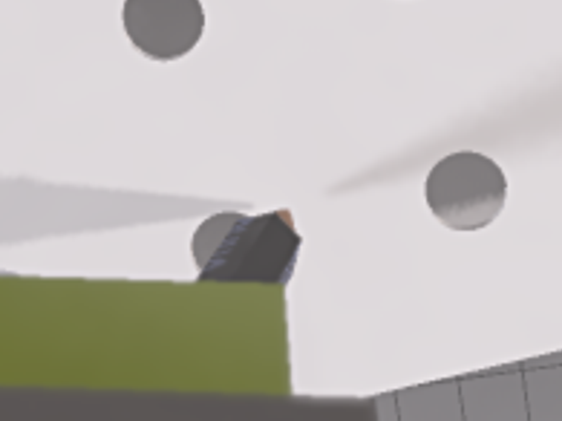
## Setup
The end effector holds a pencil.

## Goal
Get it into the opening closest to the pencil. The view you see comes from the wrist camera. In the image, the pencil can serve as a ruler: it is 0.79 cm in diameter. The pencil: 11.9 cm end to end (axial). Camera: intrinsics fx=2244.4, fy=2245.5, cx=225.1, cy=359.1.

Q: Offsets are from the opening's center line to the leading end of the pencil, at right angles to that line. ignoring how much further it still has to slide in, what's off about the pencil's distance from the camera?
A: it's too close
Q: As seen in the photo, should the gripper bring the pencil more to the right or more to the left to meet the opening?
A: It should bring it more to the left.
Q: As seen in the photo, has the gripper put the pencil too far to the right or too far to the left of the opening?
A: It has put it too far to the right.
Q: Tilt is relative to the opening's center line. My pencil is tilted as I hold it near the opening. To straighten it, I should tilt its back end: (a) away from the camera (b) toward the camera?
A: a
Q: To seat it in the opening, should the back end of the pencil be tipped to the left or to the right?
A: right
